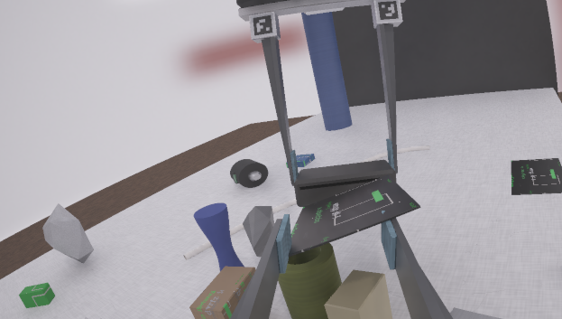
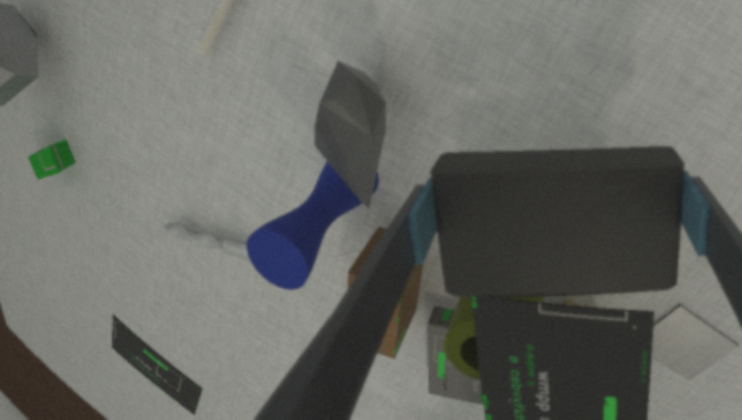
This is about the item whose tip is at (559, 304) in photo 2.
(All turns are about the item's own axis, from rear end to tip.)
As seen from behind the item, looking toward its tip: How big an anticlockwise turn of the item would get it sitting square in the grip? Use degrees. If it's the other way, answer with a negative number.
-19
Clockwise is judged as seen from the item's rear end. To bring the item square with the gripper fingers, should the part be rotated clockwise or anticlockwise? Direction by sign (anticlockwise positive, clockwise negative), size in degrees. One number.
-19
